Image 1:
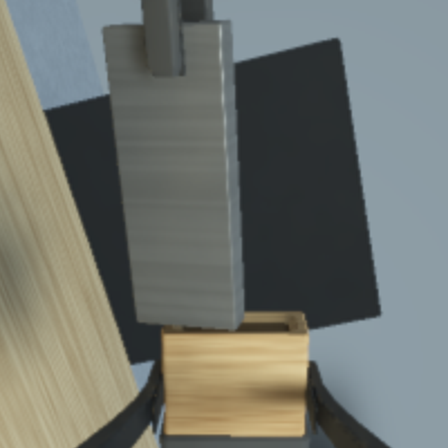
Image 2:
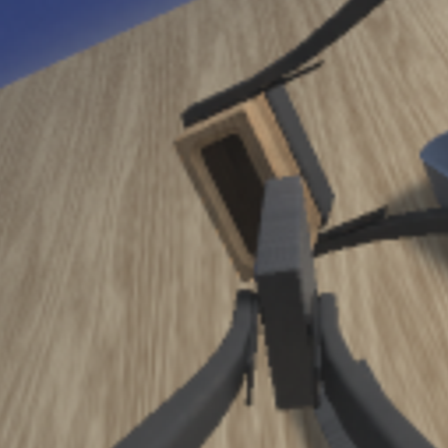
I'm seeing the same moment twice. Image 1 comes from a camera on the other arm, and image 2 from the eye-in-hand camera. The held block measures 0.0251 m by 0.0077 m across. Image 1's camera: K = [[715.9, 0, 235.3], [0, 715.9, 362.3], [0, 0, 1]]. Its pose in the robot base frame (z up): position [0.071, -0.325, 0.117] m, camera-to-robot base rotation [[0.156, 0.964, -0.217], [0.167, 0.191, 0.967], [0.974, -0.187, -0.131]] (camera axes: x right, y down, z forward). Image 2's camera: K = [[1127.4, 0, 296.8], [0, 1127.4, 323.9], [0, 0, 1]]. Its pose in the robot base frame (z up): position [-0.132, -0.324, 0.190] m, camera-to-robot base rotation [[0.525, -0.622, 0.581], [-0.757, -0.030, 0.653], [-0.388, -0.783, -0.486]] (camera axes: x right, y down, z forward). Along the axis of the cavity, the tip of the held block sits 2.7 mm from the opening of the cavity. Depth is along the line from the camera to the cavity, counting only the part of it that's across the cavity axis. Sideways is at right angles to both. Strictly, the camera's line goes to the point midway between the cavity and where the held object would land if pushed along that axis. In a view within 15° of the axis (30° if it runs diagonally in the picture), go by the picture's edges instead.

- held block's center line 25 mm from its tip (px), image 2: x=290, y=267

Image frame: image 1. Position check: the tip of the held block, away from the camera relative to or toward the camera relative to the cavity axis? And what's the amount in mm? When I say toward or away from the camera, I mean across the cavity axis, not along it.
6.7 mm toward

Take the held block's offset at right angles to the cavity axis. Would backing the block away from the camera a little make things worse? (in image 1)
No

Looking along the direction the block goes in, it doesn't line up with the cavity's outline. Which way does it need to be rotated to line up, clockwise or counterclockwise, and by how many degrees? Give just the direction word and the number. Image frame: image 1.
counterclockwise 17

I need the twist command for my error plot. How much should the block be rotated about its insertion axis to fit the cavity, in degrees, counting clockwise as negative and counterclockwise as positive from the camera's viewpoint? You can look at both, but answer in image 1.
17°
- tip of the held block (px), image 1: x=190, y=320
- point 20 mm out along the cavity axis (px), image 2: x=229, y=221
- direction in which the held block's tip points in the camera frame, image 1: [0.05, 0.89, 0.46]
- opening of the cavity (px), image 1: x=235, y=321
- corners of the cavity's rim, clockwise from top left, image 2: x=196, y=150, x=236, y=132, x=289, y=244, x=250, y=261

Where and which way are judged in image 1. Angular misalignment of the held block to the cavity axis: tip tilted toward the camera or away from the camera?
away
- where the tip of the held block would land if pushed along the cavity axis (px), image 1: x=190, y=331

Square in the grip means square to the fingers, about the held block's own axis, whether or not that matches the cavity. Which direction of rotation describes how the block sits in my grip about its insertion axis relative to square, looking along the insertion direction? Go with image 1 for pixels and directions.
Counterclockwise

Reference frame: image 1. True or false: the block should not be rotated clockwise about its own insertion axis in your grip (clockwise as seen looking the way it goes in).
False
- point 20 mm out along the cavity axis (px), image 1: x=235, y=242
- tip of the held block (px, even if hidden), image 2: x=291, y=232
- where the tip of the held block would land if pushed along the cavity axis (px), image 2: x=292, y=229

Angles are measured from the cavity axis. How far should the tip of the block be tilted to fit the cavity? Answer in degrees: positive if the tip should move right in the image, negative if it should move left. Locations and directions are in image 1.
-3°

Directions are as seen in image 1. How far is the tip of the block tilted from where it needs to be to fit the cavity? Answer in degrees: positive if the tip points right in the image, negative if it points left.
+3°
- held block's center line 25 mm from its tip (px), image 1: x=182, y=218
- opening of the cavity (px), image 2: x=243, y=198
